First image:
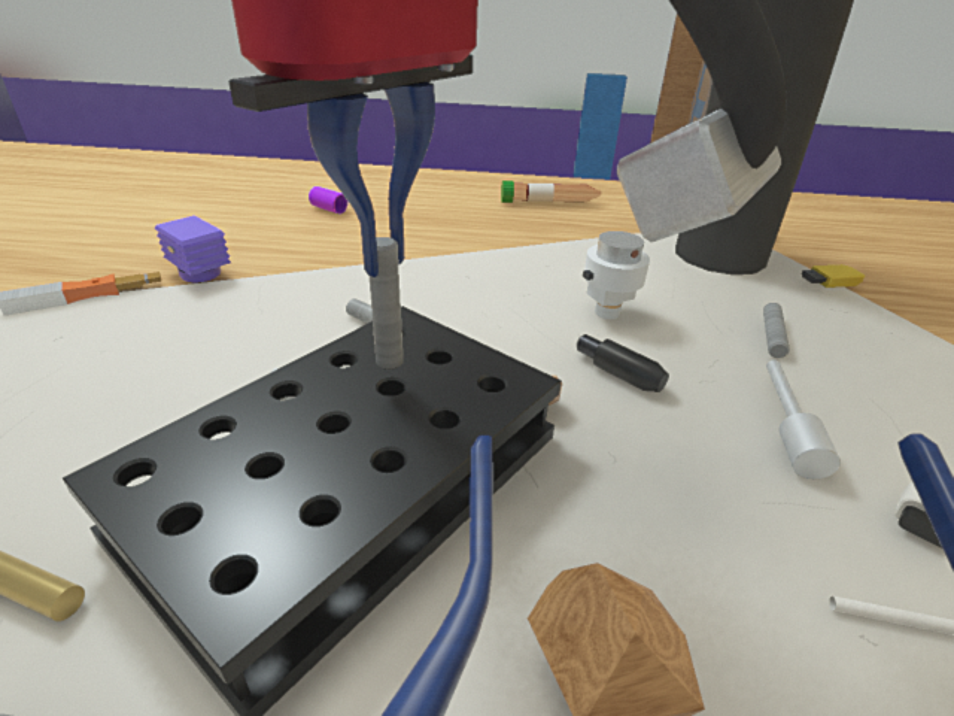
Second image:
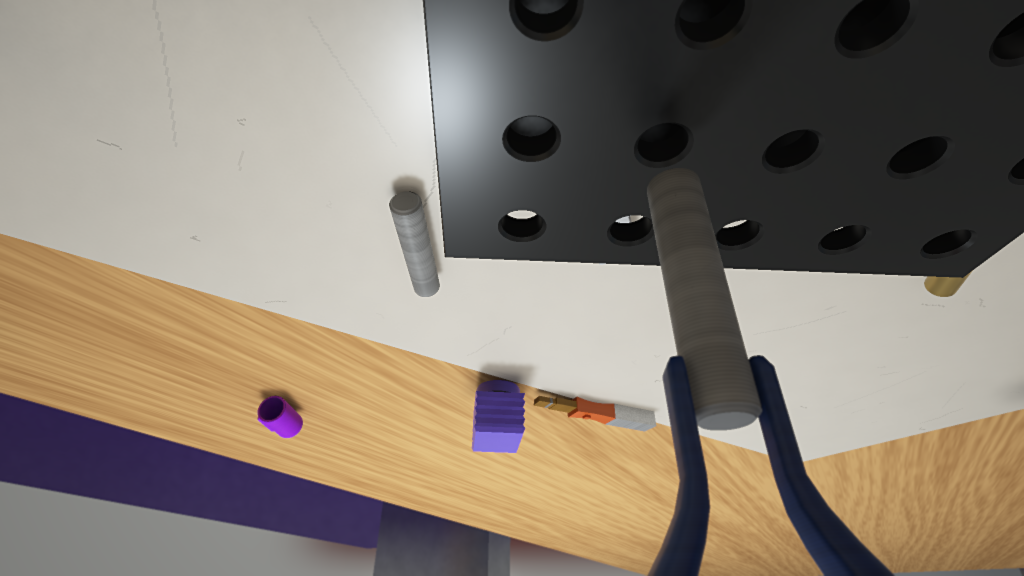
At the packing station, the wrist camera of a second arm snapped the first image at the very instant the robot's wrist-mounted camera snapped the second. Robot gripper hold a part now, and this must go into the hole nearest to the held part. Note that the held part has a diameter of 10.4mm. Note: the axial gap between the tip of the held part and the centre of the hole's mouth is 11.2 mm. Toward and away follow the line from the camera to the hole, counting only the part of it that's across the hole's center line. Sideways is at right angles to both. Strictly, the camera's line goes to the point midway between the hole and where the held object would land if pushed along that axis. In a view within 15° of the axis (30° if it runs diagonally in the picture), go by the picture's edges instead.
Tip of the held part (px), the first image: (389, 363)
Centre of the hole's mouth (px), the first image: (391, 386)
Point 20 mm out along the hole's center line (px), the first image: (388, 344)
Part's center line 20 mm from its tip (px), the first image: (386, 318)
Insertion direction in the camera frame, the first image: [-0.04, 0.82, 0.57]
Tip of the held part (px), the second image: (672, 183)
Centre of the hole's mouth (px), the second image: (663, 146)
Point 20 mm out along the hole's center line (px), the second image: (679, 216)
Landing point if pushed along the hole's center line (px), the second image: (663, 146)
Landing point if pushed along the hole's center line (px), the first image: (391, 386)
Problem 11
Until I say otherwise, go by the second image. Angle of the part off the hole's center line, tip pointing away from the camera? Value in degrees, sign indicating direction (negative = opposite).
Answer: -0.2
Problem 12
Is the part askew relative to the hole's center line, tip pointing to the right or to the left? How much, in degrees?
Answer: Right, 0.1°
